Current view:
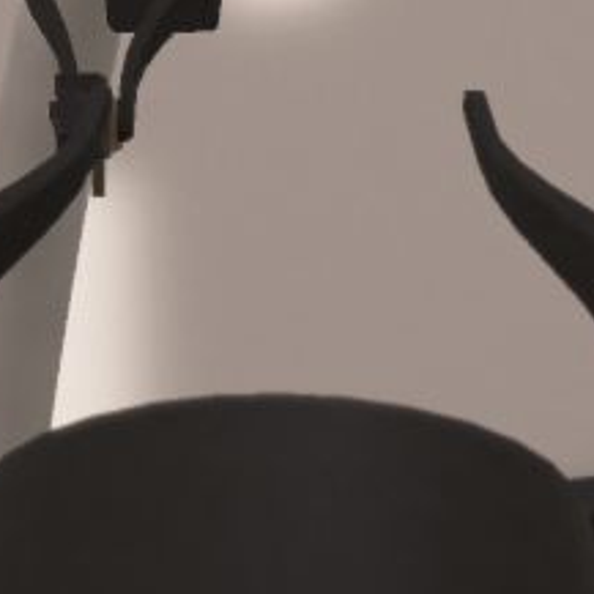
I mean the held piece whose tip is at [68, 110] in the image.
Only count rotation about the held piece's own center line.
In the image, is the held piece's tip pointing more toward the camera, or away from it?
Toward

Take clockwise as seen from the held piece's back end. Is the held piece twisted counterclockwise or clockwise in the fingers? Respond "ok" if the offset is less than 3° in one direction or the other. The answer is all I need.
ok

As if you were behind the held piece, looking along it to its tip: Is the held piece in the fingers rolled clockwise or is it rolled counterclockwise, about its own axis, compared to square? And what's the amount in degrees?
0.0°

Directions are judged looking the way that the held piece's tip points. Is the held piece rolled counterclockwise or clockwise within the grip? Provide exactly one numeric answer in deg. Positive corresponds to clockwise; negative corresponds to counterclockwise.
0.0
